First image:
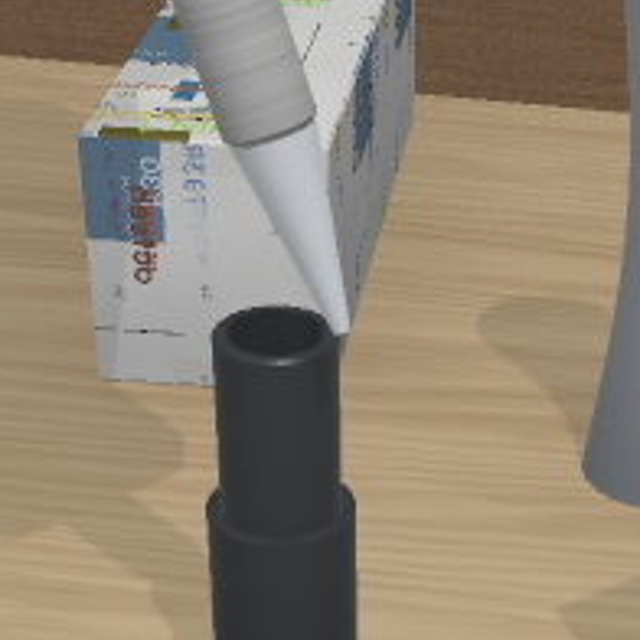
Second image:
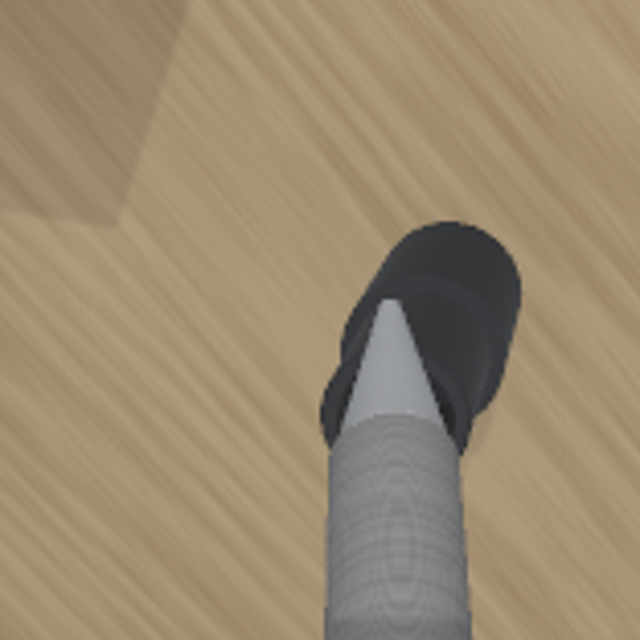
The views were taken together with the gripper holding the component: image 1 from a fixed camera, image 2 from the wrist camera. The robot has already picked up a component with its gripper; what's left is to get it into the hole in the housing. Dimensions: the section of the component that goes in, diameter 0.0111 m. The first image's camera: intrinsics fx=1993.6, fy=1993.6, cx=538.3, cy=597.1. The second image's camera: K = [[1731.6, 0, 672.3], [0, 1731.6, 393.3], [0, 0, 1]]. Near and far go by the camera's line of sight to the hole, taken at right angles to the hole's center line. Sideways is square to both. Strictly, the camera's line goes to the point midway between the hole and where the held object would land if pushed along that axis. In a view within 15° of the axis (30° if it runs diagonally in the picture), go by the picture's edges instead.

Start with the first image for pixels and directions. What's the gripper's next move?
Swing the component's back end 17.8° right and 10.7° closer to the camera, pivoting on its tip. Shift the component 0.86 cm left and 1.17 cm farther from the camera. Then push it straight in.
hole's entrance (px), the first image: (275, 332)
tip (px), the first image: (341, 331)
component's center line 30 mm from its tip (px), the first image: (261, 102)
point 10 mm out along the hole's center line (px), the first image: (272, 263)
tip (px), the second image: (390, 307)
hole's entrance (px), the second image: (395, 420)
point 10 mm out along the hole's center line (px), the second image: (383, 448)
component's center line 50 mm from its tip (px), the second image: (398, 634)
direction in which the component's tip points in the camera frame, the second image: [-0.14, -0.59, 0.80]
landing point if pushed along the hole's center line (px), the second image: (397, 294)
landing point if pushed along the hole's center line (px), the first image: (342, 373)
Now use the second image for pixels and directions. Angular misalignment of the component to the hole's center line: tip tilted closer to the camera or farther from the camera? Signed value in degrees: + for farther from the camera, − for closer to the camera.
-14.4
